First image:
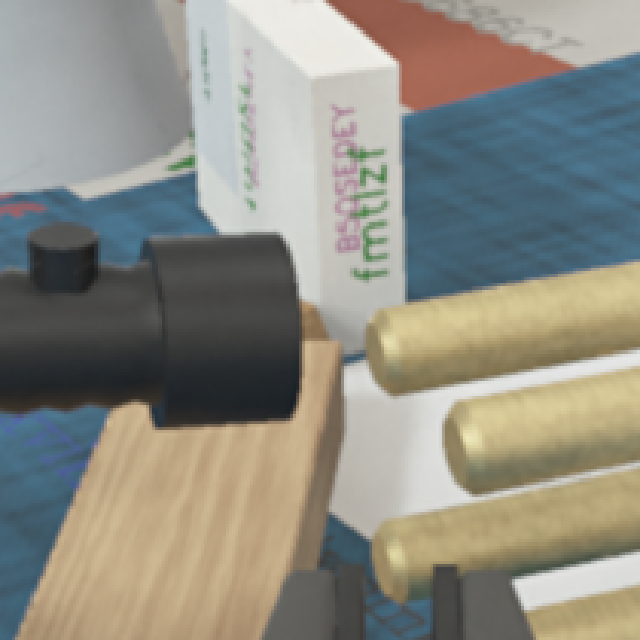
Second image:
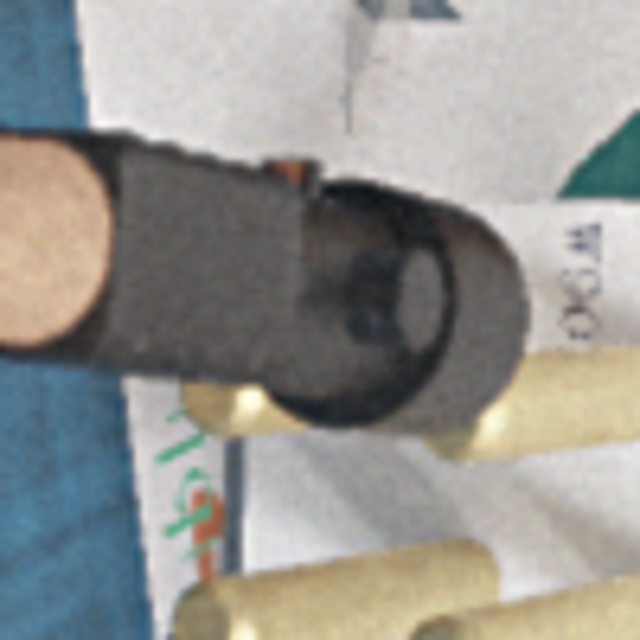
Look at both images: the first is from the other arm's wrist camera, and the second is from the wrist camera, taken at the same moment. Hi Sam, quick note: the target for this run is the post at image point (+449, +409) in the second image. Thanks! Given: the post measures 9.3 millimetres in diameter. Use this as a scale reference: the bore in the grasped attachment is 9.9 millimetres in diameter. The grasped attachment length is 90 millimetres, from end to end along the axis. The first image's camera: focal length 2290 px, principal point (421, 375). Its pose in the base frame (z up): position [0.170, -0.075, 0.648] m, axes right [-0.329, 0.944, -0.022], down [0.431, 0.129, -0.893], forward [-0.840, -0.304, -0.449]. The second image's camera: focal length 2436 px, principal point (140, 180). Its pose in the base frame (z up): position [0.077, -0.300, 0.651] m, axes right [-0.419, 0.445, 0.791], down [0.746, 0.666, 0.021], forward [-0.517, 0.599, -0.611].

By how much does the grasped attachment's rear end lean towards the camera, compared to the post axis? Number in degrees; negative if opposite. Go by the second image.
5
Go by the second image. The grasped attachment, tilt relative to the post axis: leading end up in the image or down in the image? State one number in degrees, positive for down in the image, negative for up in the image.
5
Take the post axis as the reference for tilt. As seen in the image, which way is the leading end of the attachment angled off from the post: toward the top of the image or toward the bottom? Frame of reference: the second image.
bottom
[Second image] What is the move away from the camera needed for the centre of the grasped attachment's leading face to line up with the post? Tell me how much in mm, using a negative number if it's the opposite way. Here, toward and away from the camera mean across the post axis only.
2
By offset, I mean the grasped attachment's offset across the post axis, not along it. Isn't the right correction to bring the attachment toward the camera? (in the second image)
No
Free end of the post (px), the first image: (375, 355)
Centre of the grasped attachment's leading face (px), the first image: (283, 326)
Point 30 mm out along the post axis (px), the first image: (88, 408)
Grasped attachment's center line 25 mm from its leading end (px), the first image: (42, 340)
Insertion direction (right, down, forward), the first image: [0.93, -0.18, 0.31]
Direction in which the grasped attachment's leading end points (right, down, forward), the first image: [0.97, -0.06, 0.25]
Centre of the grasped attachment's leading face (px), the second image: (420, 318)
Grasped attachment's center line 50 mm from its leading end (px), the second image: (81, 252)
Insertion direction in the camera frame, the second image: [0.61, 0.03, 0.79]
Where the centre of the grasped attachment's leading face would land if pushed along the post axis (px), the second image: (465, 317)
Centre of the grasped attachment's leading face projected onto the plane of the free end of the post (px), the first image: (349, 314)
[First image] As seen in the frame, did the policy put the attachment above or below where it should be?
Above
